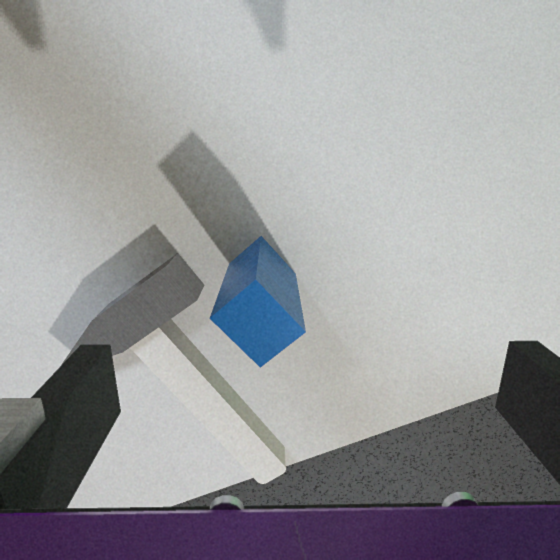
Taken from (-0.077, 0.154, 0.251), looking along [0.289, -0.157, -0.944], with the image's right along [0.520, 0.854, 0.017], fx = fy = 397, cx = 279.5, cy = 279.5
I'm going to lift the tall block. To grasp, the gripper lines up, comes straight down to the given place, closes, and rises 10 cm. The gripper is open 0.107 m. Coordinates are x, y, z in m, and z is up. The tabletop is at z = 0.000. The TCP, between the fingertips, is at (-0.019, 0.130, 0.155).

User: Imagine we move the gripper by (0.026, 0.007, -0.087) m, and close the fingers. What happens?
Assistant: A finger hits the tall block on the way in.

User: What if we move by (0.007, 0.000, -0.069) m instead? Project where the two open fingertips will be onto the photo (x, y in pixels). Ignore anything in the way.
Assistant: (183, 302) and (423, 300)

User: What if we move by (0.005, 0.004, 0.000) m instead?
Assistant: (140, 383) and (521, 379)
